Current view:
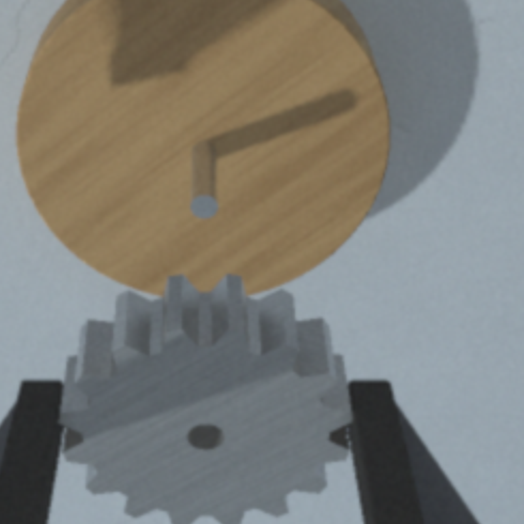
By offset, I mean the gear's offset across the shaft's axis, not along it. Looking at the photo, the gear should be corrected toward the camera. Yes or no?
Yes
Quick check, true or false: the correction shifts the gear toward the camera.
True
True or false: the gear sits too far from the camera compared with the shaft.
True
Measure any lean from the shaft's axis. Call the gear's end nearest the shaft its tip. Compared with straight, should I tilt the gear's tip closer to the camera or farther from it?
Farther from the camera.
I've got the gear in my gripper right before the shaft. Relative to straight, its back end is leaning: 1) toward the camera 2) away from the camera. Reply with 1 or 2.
2
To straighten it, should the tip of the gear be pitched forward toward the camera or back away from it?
The tip should be pitched back away from the camera.
